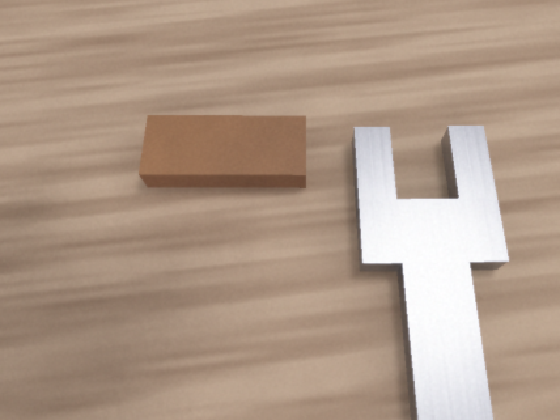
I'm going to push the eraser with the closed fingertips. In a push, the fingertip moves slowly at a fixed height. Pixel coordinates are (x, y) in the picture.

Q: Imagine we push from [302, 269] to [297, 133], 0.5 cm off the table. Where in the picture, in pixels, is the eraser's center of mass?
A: [226, 151]

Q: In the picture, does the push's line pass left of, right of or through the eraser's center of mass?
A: Right of it

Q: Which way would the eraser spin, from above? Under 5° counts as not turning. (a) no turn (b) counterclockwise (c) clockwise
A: b
